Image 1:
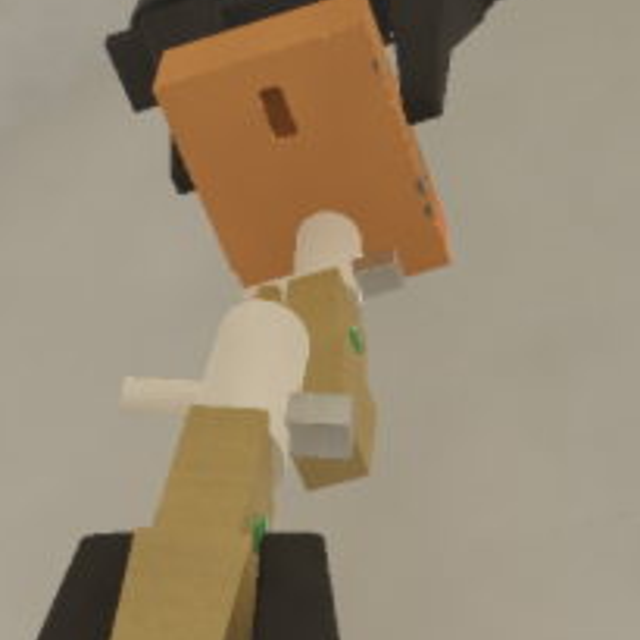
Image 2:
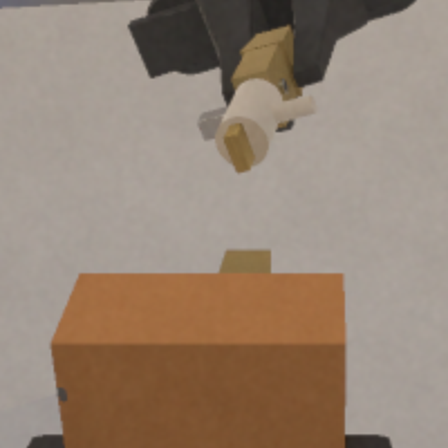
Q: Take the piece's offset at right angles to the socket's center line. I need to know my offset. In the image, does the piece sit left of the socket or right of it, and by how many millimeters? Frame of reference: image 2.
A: Left of it, 2.1 mm
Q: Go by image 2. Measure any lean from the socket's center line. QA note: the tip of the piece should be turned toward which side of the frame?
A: Right
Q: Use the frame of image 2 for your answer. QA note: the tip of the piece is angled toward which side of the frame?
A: Left
